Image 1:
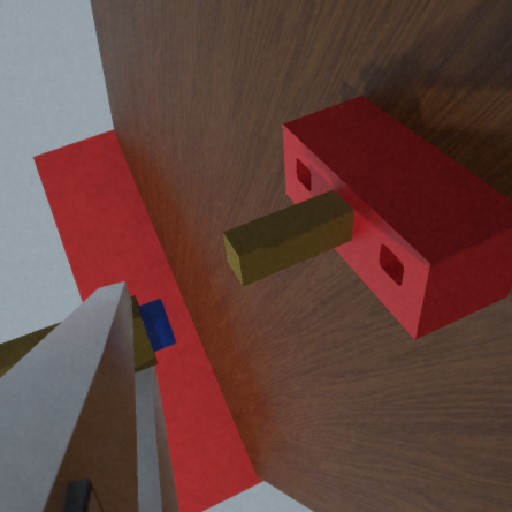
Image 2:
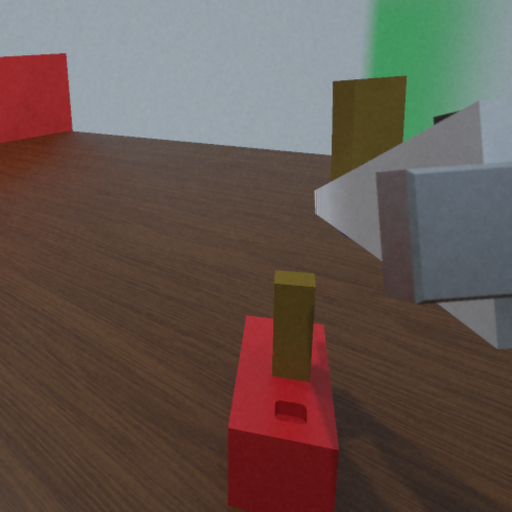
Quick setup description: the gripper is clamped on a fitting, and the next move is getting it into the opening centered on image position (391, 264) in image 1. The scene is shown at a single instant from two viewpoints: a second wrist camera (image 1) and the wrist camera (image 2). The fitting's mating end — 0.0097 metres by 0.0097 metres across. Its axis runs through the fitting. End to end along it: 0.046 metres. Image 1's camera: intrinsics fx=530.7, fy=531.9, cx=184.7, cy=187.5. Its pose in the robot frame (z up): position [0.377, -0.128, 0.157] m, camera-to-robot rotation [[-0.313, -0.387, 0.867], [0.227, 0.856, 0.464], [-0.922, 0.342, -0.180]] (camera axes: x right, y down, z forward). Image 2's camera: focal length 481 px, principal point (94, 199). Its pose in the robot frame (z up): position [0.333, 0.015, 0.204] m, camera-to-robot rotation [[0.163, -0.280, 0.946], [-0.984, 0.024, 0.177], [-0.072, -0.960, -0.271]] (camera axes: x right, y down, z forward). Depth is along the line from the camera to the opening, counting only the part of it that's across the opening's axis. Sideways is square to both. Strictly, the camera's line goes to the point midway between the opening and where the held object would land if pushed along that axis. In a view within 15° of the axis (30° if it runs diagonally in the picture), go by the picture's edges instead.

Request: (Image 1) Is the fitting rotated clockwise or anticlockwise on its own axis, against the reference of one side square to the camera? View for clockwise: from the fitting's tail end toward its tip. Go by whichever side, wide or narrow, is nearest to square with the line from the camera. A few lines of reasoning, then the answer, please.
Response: Across its tip, its midline runs from (163, 304) to (174, 335)
Square to the camera, that would run from (162, 302) to (175, 337)
So it's rolled about 30° clockwise
Answer: clockwise
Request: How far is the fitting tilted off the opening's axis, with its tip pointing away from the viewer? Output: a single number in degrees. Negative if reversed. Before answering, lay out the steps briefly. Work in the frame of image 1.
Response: If it were straight, the fitting would be seen about 86° from end-on
It's seen about 90° from end-on
Its tail end leans 90 - 86 = 4° away from the viewer, so its tip points toward the viewer
Answer: -4
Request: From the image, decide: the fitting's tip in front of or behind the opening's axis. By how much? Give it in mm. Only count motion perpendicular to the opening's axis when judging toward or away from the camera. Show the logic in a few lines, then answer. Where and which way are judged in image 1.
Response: Image 1: tip at (168, 320), opening at (391, 264)
Image 2: tip at (362, 235), opening at (290, 412)
Let g be the gap along the axis, d the offset away from image 1's camera, and s the offset downward in image 1
s ≈ -9.6 mm
In image 1 it looks 54.0 mm out along the axis: 0.89 g + 0.45 d + 0.01 s = 54.0
In image 2 it looks 17.6 mm across the axis (right is positive): -0.83 d - 0.56 s = 17.6
Solving: g = 68.2 mm, d = -14.7 mm
Answer: in front, 14.7 mm
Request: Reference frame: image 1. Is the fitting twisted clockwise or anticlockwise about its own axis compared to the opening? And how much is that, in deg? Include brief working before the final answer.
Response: Across its tip, its midline runs from (163, 304) to (174, 335)
Matched to the opening, that would run from (165, 309) to (172, 330)
So it's rolled about 22° anticlockwise
Answer: anticlockwise, 22°
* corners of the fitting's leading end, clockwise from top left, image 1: (160, 296), (166, 313), (177, 344), (170, 326)
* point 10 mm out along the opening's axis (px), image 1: (362, 277)
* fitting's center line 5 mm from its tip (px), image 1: (150, 327)
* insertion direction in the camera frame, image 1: [0.92, -0.34, 0.18]
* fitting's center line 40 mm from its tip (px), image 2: (367, 100)
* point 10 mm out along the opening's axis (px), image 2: (291, 387)
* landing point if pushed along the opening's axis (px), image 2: (346, 423)
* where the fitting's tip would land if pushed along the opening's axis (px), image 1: (398, 224)
